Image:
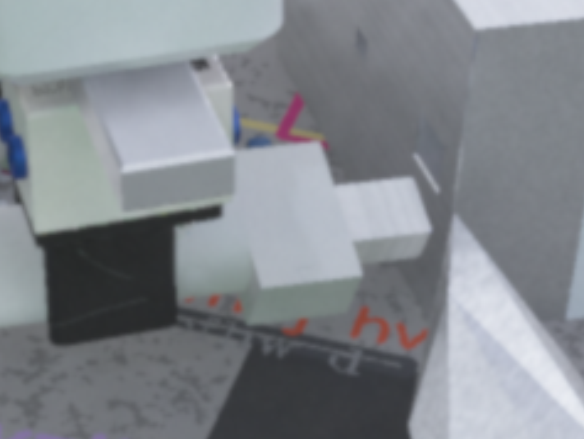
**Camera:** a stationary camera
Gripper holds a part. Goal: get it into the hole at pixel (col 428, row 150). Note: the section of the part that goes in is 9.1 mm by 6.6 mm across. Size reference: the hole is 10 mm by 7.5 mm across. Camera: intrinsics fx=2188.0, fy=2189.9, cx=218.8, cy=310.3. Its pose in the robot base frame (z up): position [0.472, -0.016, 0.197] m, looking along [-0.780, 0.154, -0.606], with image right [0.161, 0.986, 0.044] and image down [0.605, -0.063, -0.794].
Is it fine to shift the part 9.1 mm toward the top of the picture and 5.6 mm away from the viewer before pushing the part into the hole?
No. Tilt the part's tail end 2° away from the viewer, pivoting on its tip. Roll it 23° anticlockwise, as seen from its tail end. Then make that move, and slide it straight in.
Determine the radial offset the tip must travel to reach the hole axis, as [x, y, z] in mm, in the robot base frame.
[-9.8, -1.1, 4.1]
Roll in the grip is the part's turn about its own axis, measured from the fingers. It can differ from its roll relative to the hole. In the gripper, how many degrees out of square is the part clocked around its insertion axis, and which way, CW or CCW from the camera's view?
23° CW
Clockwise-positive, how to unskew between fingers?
-23°
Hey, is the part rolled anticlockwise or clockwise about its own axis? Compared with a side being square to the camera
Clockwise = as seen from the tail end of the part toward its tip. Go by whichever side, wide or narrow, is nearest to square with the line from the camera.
anticlockwise
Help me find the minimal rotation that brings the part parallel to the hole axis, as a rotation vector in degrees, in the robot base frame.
[2, 0, -2]
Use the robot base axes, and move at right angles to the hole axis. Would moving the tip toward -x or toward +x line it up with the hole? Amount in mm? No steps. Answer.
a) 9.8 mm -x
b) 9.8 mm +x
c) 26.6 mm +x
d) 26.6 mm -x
a
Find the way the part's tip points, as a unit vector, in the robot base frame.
[-0.14, 0.99, -0.03]
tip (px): [416, 216]
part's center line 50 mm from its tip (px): [71, 257]
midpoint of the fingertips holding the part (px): [96, 285]
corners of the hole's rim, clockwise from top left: [419, 110], [443, 147], [437, 191], [414, 153]
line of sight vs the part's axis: 68°
